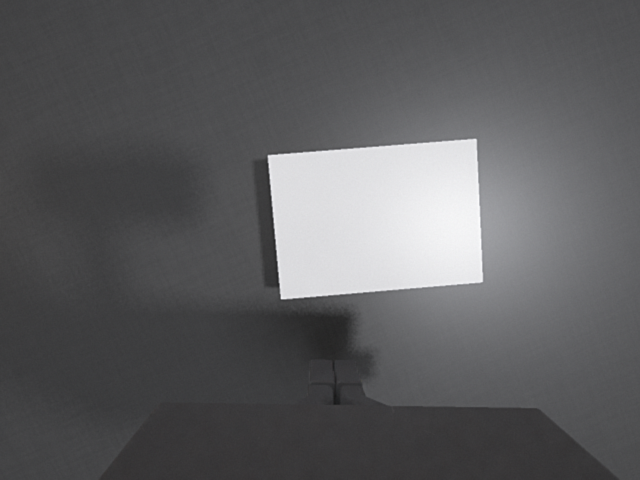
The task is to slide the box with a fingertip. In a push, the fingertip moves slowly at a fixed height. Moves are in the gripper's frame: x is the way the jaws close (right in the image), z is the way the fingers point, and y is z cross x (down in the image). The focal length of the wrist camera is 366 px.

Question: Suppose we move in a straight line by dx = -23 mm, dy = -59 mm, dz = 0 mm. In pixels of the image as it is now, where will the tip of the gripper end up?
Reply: (277, 229)

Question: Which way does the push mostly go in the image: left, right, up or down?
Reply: up

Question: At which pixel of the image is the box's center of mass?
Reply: (373, 219)

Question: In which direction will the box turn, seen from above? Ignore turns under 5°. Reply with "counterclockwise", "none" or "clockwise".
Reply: clockwise

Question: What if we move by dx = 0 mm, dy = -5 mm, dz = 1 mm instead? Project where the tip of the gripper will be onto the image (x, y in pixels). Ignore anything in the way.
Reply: (332, 362)
